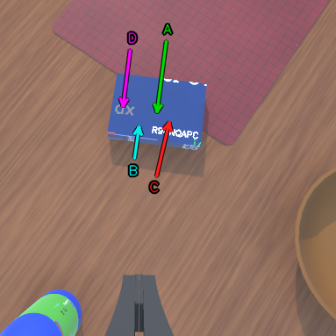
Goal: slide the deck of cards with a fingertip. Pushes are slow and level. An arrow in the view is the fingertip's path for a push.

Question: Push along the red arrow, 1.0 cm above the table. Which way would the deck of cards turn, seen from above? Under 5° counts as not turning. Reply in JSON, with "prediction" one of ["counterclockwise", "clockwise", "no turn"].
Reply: {"prediction": "counterclockwise"}
